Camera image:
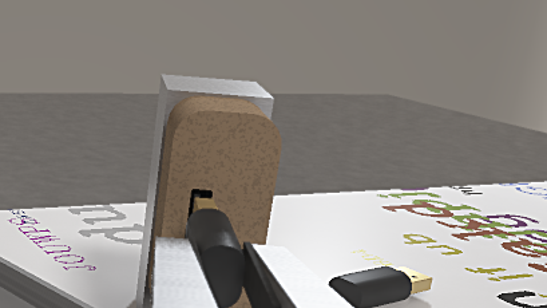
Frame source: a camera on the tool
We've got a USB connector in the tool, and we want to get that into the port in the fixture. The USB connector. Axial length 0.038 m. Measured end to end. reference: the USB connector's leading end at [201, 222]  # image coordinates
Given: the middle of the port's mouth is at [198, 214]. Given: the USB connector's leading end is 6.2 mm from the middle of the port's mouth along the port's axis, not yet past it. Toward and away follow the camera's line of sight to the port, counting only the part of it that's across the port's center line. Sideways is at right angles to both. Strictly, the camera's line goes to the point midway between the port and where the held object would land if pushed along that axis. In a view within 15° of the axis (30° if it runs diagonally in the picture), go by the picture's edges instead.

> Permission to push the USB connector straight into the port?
Yes. It's lined up and straight, so slide it straight in.
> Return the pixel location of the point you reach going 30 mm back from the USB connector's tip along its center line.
[215, 264]
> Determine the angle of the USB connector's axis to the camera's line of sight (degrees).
18°
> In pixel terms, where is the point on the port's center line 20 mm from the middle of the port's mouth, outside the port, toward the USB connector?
[207, 240]
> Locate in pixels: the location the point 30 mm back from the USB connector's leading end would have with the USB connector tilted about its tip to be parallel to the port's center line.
[215, 264]
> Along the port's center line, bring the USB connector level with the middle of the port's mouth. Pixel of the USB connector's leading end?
[198, 214]
